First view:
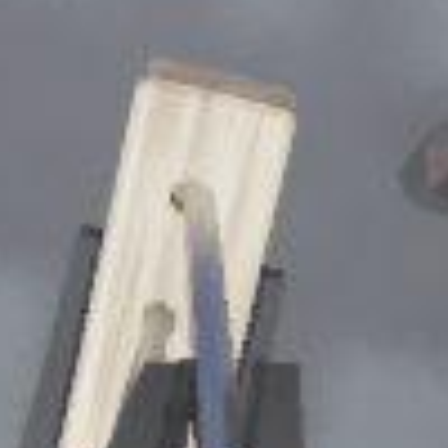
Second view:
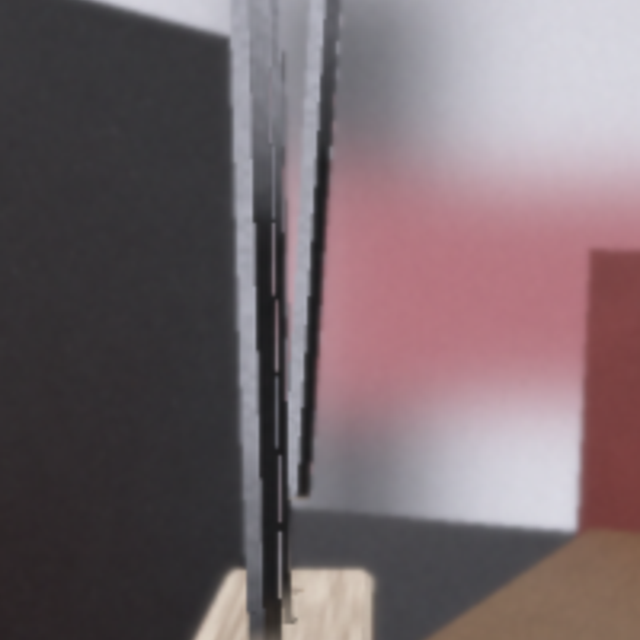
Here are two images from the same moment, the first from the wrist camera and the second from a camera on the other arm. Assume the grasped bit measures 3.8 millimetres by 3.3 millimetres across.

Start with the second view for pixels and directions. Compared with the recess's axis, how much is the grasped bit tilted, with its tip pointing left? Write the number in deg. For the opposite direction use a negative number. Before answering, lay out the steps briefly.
Tip at (297, 498)
50 mm back along its center line: (323, 48)
If it were straight, that would be at (289, 47)
The difference has a component of 33.6 px right
At about 9.09 px/mm, that's 33.6 / 9.09 = 3.7 mm
Its tail end leans asin(3.7 / 50) = 4° that way, so its tip points left
Answer: 4
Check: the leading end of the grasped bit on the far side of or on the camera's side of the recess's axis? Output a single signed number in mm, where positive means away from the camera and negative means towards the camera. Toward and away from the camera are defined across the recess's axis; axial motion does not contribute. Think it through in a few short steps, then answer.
The second view: tip at (297, 498), recess at (285, 589)
The first view: tip at (198, 197), recess at (186, 198)
Let g be the gap along the axis, d the offset away from the second view's camera, and s the offset to the right in the second view
s ≈ 1.6 mm
In the second view it looks 11.1 mm out along the axis: 0.98 g + 0.22 d = 11.1
In the first view it looks -0.5 mm out along the axis: 0.23 g - 0.97 d - 0.1 s = -0.5
Solving: g = 10.7 mm, d = 2.9 mm
Answer: 2.9
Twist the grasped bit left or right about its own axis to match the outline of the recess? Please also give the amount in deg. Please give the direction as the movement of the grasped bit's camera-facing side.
Hard to tell from this view: somewhere between 24° left and 9° right. I'd look again from closer, or from another side.
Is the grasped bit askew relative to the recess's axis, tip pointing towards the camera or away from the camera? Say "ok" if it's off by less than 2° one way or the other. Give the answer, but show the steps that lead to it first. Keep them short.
If it were straight, the grasped bit would be seen about 81° from end-on
It's seen about 81° from end-on
Its tail end leans 81 - 81 = 0°
Answer: ok
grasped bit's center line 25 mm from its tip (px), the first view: (203, 256)
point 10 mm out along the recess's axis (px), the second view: (284, 507)
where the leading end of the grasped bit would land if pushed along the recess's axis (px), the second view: (298, 584)
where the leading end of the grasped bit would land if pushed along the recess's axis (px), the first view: (203, 177)
